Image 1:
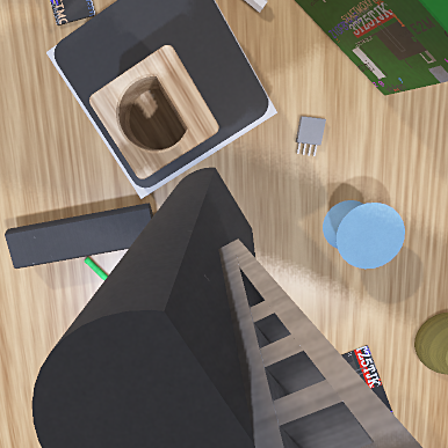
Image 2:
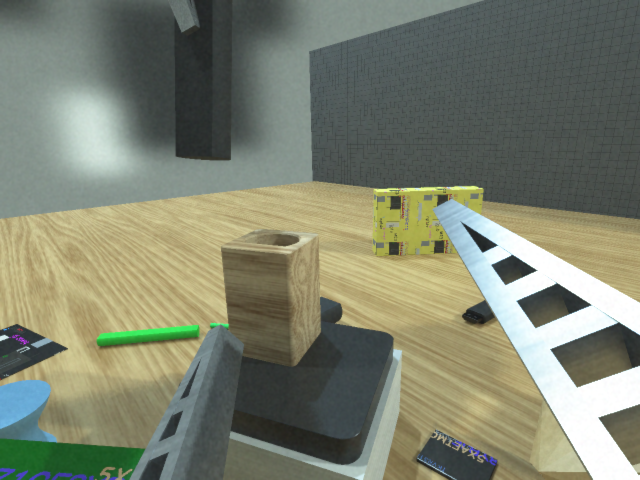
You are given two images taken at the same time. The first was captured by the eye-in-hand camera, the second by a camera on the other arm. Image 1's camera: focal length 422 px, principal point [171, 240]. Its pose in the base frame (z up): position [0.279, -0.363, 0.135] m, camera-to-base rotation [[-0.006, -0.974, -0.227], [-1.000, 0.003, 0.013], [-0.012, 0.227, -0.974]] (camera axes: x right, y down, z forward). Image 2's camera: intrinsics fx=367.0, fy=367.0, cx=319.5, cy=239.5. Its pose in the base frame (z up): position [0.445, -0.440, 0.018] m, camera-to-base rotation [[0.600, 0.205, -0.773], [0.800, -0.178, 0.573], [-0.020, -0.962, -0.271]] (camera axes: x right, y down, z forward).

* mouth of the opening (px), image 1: [154, 114]
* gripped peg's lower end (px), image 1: [212, 211]
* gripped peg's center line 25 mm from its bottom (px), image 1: [206, 235]
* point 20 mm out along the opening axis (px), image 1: [151, 110]
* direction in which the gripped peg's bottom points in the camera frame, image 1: [0.15, -0.30, 0.94]
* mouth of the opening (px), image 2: [272, 239]
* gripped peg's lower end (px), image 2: [203, 158]
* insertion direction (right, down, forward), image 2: [0.02, 0.96, 0.27]
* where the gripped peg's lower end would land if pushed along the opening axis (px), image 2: [211, 234]
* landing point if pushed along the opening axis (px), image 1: [203, 195]

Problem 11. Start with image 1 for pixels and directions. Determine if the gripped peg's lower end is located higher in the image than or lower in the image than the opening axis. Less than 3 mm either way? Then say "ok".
lower

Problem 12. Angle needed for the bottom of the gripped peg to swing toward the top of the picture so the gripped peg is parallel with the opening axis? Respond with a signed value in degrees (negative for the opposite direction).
-5

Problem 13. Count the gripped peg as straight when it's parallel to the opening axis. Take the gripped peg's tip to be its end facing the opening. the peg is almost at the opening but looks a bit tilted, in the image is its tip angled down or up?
its tip is angled up.

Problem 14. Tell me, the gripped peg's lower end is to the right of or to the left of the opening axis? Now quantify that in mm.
right, 19.3 mm

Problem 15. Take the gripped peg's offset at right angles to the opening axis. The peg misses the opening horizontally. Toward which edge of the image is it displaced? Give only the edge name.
right

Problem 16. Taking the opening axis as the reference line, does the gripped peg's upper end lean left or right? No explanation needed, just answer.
left

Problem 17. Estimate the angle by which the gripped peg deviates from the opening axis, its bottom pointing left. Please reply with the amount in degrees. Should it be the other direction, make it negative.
-8

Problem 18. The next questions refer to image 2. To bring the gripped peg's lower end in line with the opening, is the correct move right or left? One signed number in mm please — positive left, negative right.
-30.0

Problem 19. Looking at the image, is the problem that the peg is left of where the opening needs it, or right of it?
It's left of it.
